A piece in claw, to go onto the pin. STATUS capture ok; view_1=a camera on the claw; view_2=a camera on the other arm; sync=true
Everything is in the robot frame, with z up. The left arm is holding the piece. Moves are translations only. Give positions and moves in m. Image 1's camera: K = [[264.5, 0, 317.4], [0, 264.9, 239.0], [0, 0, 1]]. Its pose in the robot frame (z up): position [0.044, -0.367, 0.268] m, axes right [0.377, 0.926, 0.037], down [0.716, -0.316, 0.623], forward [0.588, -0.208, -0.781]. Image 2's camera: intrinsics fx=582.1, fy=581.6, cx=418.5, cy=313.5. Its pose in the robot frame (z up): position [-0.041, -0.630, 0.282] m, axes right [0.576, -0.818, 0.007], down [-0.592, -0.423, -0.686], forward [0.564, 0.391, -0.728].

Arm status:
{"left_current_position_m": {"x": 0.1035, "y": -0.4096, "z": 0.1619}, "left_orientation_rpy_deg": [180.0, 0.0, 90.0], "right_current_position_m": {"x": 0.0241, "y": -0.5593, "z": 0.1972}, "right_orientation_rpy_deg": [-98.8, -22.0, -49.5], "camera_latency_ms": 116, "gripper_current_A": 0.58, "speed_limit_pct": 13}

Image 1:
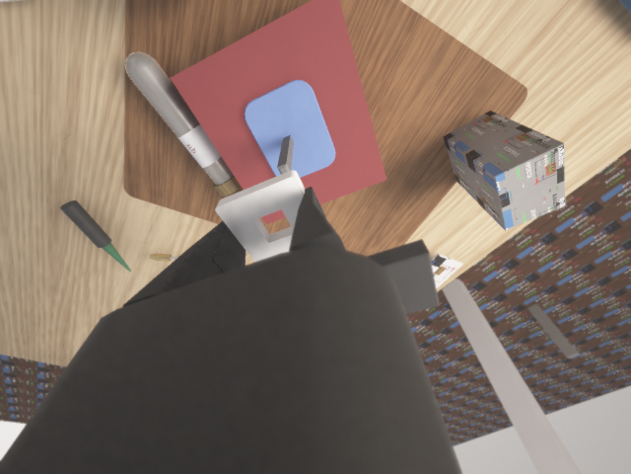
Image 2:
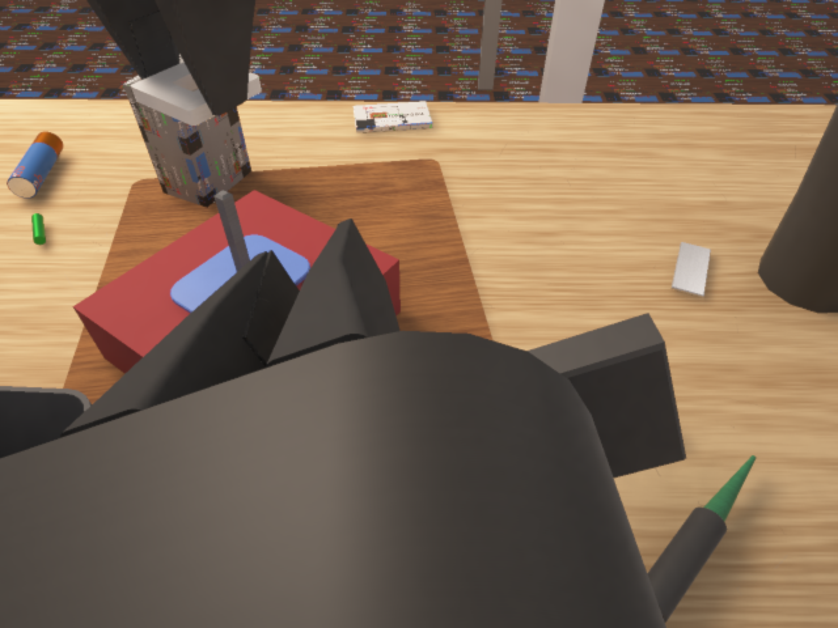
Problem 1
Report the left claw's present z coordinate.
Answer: 0.1619
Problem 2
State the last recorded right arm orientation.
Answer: [-98.8, -22.0, -49.5]
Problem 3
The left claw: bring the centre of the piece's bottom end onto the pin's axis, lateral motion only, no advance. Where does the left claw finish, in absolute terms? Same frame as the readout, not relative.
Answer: {"x": 0.1020, "y": -0.4081, "z": 0.1619}
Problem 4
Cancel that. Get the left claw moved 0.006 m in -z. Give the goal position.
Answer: {"x": 0.1035, "y": -0.4096, "z": 0.1559}
